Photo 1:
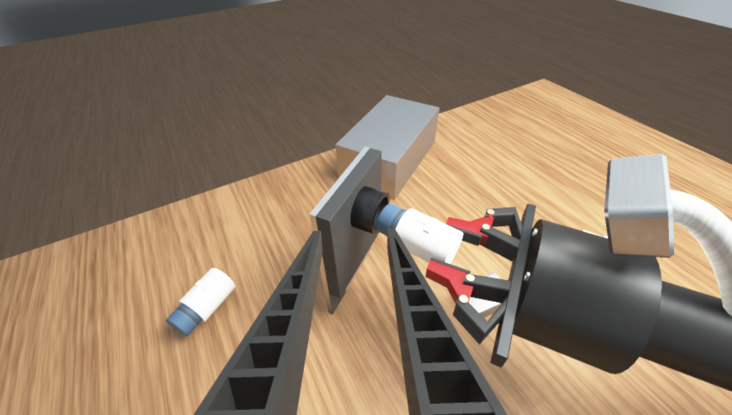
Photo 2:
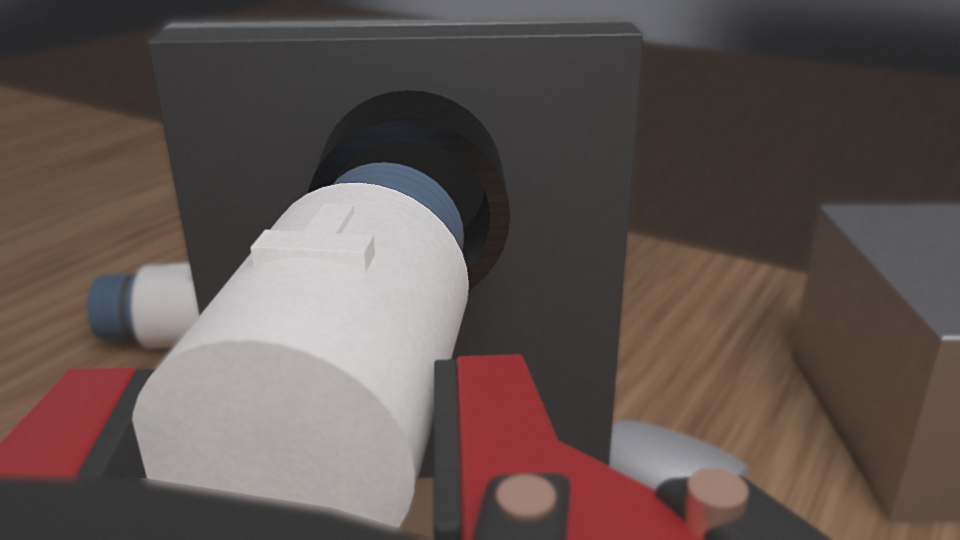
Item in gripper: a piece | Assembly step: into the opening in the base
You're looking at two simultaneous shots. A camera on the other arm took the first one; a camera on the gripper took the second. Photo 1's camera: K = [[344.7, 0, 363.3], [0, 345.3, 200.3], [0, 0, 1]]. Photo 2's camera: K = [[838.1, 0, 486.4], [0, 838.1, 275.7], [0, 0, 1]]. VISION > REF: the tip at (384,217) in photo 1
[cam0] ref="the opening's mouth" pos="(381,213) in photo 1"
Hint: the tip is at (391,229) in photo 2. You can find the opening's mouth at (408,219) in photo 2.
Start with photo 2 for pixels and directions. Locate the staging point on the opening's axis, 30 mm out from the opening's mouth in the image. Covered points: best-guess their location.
(400,317)
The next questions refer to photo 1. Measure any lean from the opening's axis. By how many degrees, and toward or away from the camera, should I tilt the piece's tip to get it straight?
6 degrees, toward the camera.
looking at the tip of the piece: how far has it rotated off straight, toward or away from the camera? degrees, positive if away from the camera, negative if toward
+6°
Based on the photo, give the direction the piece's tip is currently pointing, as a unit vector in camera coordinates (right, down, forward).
[-0.81, -0.40, 0.42]
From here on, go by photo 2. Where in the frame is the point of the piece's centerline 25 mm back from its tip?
(348,313)
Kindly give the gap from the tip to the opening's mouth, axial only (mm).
3.7
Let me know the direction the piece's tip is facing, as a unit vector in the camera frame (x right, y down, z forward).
[0.12, -0.47, 0.88]
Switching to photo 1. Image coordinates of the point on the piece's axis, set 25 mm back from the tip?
(415,232)
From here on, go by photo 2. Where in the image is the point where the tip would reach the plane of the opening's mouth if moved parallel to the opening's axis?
(393,219)
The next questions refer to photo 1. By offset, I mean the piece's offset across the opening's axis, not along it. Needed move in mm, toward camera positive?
-1.6 mm
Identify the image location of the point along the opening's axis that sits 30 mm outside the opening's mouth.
(420,226)
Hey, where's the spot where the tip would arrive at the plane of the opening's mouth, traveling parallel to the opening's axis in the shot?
(379,215)
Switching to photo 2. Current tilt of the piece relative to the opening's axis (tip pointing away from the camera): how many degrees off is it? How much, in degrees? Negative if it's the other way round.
-2
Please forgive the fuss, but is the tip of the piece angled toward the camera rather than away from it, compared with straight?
Yes
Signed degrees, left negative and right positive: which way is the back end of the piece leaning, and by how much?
-9°
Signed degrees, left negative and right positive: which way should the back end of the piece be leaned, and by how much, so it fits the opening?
+9°
